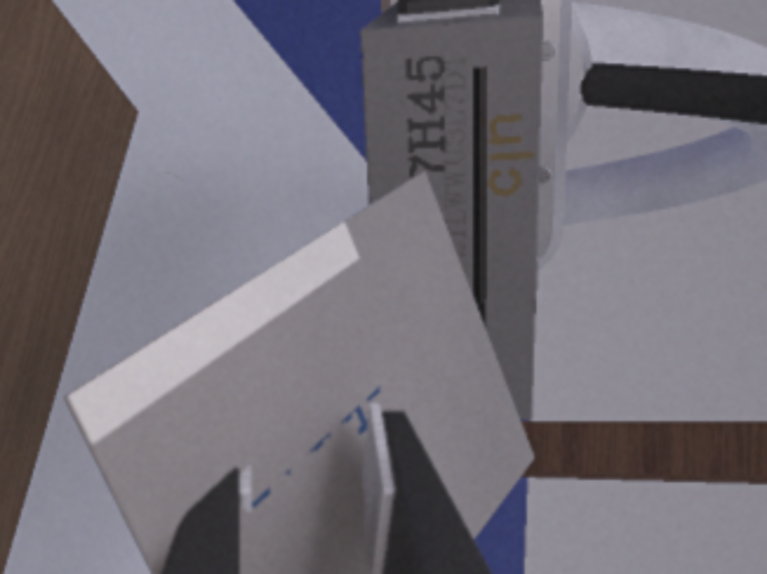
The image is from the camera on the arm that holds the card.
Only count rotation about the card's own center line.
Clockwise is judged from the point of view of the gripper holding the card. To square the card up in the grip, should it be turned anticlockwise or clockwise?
clockwise
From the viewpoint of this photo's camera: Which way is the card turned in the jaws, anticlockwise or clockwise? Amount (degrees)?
anticlockwise, 29°
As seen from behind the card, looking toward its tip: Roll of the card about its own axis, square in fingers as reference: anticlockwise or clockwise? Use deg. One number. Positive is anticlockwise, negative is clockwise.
+29
